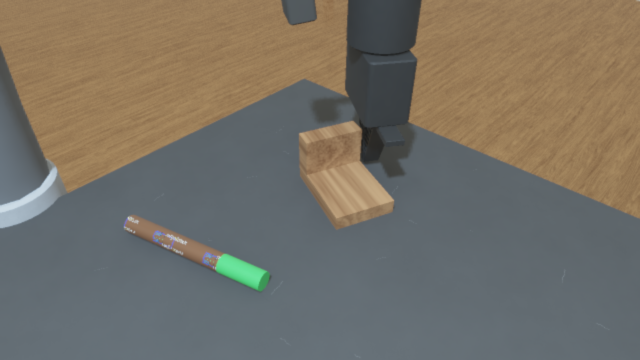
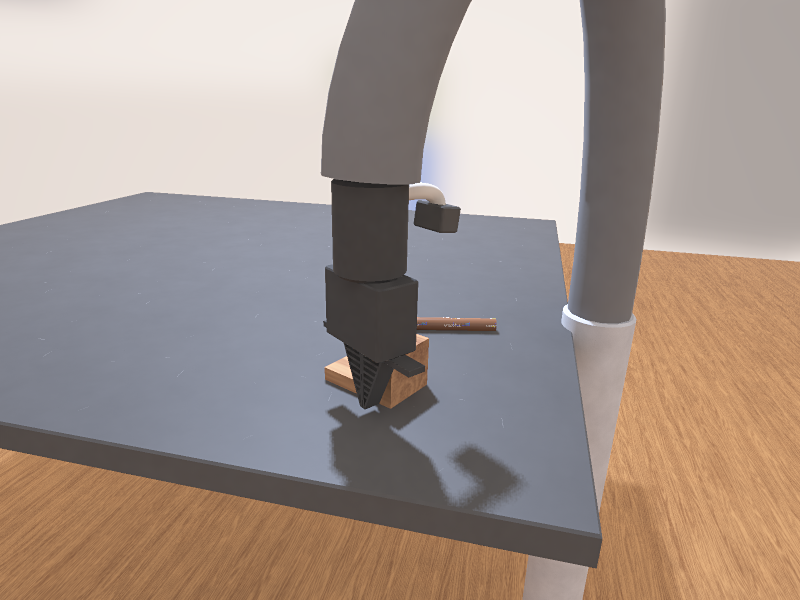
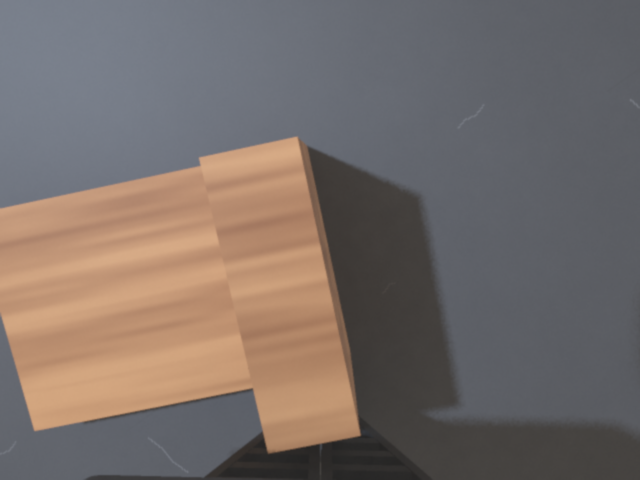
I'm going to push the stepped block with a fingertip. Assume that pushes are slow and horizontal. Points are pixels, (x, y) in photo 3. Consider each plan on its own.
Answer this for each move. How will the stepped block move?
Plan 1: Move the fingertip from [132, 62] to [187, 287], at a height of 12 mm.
It slides, and turns counterclockwise by about 10° (seen from above).
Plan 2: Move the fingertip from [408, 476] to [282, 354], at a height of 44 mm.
It slides, and turns counterclockwise by about 20° (seen from above).
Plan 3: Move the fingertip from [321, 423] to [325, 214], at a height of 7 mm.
It slides, and turns counterclockwise by about 50° (seen from above).
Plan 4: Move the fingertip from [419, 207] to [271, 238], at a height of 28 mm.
It slides, and turns counterclockwise by about 5° (seen from above).
